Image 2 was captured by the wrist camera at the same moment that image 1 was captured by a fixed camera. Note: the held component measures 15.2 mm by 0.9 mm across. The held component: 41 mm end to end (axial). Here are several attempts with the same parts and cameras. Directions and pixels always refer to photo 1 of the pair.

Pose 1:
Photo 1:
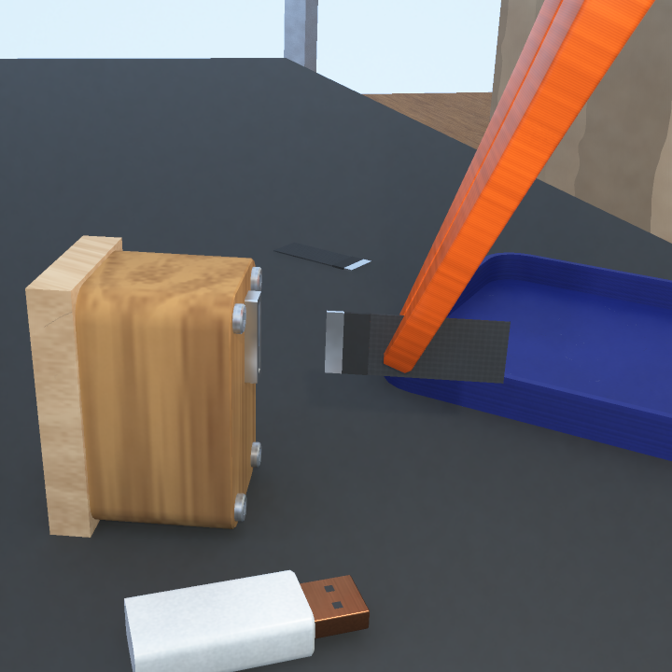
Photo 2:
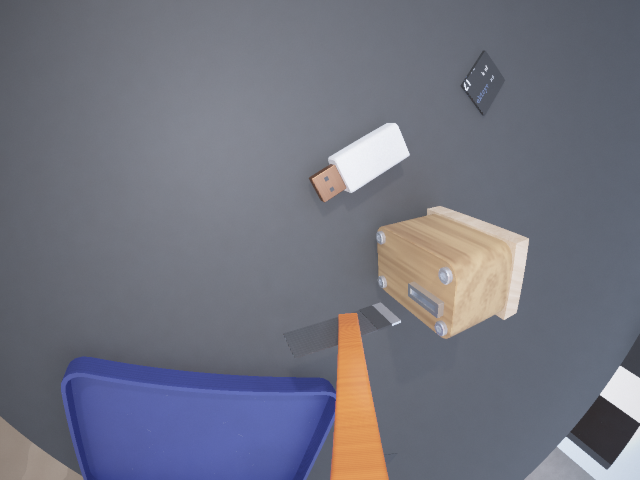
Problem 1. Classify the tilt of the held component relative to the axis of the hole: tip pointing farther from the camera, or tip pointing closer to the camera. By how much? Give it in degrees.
0 degrees
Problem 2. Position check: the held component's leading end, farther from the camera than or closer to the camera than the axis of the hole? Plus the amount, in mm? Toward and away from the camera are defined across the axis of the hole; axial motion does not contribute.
0.0 mm
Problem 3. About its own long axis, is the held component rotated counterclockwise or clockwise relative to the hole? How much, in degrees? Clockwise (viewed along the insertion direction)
0 degrees
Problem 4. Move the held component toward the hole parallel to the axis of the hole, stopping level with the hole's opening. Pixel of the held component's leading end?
x=259, y=337
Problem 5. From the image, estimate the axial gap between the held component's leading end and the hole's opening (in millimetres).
15.4 mm

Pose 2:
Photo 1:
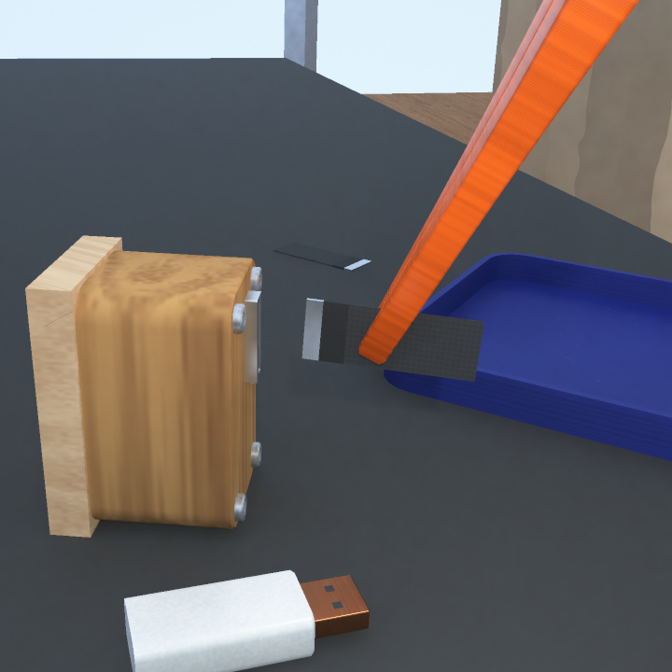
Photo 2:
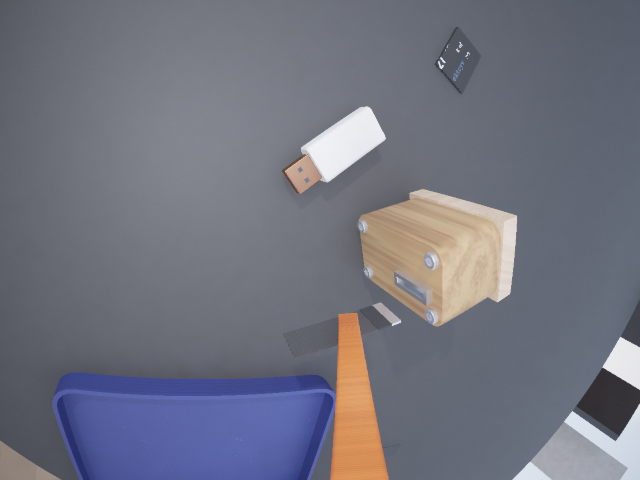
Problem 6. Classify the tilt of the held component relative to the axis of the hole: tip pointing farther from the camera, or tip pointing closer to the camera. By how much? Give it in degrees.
Farther, 3 degrees
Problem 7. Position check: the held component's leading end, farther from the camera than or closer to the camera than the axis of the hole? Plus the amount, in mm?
Farther, 6.2 mm
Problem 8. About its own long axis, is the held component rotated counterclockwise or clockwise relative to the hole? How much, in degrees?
0 degrees
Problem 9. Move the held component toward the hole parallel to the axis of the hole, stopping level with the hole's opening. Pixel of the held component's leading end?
x=263, y=326
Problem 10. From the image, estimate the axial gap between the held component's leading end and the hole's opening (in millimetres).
9.8 mm
